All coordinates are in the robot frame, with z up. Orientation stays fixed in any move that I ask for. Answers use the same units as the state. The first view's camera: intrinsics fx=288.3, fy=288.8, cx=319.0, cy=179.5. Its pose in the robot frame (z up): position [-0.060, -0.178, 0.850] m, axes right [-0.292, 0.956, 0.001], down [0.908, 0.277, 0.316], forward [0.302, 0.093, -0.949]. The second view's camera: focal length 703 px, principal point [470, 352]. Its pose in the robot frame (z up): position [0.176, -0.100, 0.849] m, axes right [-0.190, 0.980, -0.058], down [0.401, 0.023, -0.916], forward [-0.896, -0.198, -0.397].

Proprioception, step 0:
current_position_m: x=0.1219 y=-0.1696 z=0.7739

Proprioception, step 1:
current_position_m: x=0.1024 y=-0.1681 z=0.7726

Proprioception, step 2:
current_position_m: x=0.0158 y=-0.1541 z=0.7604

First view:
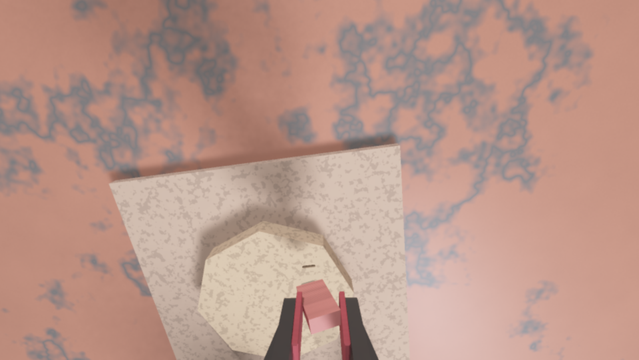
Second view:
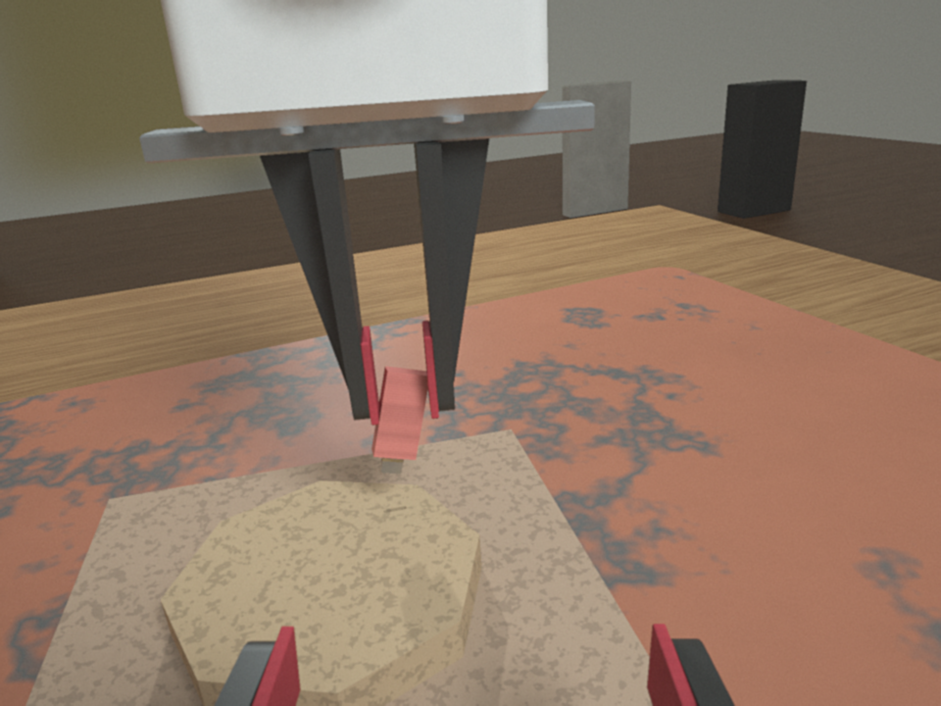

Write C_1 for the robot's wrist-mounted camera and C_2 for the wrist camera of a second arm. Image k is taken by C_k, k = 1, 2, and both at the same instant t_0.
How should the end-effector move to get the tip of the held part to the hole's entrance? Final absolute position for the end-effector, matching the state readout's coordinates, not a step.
x=0.0159 y=-0.1541 z=0.7483

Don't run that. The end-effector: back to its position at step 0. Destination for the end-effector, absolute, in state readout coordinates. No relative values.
x=0.1219 y=-0.1696 z=0.7739
